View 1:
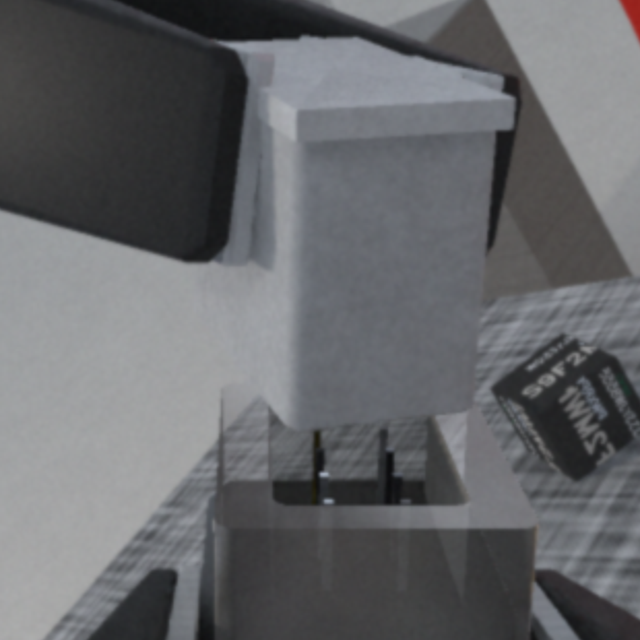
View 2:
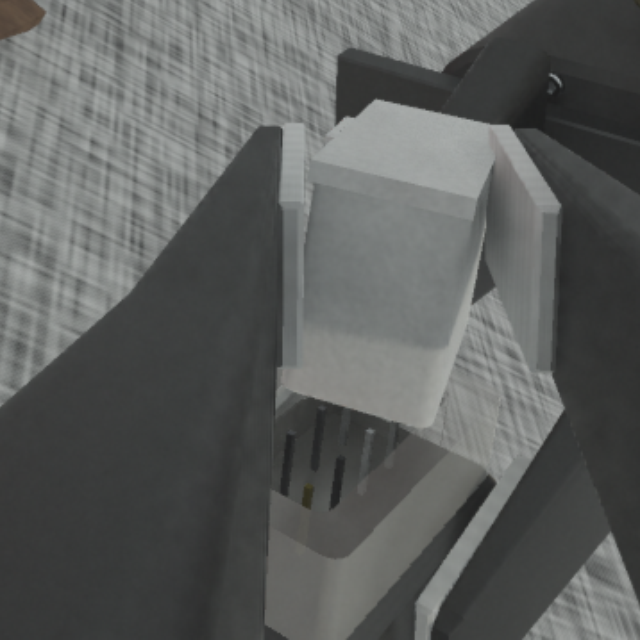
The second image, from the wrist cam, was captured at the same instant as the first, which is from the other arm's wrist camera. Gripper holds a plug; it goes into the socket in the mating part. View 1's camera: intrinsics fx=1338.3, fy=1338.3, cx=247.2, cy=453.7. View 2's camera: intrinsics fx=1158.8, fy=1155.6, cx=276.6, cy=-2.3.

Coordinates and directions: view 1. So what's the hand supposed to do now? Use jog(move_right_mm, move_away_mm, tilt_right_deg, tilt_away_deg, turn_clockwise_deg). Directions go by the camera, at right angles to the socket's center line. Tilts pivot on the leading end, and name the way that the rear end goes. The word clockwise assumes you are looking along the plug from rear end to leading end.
jog(3.1, 2.6, -1, 5, 17)
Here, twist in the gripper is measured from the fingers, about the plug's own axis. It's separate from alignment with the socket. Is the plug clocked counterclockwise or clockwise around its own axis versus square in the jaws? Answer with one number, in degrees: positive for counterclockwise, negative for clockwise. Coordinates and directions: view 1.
-15
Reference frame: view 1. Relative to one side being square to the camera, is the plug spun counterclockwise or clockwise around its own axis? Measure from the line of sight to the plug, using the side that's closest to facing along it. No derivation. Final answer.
Counterclockwise
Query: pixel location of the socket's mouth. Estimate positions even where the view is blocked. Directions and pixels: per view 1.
(358, 444)
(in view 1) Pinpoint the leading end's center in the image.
(322, 357)
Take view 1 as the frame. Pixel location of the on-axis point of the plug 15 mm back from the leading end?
(328, 170)
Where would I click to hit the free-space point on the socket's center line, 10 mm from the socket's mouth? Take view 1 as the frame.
(362, 328)
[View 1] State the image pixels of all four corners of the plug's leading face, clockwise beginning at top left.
(191, 312), (347, 297), (479, 412), (290, 435)
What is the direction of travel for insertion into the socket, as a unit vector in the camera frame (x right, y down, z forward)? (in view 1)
[0.00, 0.94, 0.34]
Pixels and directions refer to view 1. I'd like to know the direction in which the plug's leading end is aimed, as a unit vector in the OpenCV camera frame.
[-0.01, 0.91, 0.42]
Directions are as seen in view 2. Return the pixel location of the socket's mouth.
(332, 419)
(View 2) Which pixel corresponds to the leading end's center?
(381, 352)
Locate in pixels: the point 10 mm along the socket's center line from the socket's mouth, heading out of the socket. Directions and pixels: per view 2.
(344, 332)
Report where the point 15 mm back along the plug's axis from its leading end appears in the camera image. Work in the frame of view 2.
(406, 213)
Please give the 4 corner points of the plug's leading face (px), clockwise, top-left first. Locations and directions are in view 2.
(343, 288), (468, 321), (430, 433), (276, 388)
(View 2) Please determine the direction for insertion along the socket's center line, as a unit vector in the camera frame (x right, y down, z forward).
[-0.11, 0.97, 0.23]
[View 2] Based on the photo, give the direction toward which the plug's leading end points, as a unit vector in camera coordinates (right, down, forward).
[-0.15, 0.98, 0.15]
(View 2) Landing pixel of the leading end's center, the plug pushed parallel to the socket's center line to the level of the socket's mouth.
(371, 422)
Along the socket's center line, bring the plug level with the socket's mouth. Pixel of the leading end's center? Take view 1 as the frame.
(320, 454)
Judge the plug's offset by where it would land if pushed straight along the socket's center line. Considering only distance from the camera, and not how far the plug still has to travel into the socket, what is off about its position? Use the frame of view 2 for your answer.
It is too far from the camera
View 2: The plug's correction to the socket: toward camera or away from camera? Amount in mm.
Toward camera, 1 mm.
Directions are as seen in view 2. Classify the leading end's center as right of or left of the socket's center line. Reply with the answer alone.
Right
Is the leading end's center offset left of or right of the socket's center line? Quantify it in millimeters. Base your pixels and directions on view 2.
4 mm right
